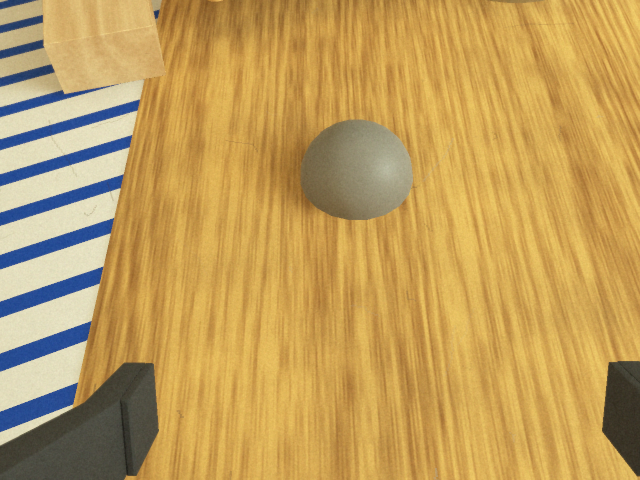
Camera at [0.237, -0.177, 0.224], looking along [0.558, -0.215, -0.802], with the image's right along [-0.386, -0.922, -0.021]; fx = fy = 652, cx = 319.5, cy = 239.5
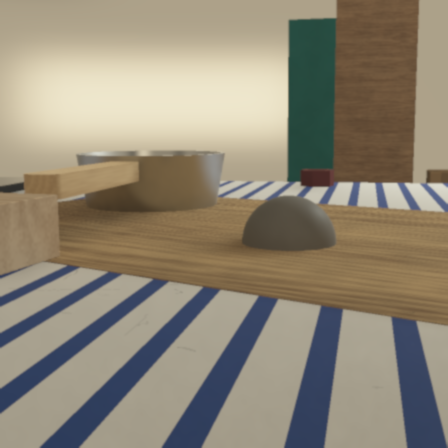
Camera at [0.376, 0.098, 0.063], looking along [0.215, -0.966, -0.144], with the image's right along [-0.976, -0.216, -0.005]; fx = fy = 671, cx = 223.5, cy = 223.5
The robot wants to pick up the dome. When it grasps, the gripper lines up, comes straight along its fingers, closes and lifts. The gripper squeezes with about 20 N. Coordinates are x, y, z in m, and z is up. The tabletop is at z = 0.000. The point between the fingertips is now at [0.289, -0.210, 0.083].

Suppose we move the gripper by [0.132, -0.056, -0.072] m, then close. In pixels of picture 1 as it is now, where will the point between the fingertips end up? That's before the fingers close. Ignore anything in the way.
[355, 160]

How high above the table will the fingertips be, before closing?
0.010 m

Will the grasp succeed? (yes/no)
yes

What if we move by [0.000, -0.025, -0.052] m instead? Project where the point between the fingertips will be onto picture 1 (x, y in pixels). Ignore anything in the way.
[443, 436]

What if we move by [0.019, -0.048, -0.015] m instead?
[502, 295]

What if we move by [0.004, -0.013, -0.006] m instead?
[417, 372]

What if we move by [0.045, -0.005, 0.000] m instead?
[323, 244]

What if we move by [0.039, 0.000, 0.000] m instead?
[313, 266]
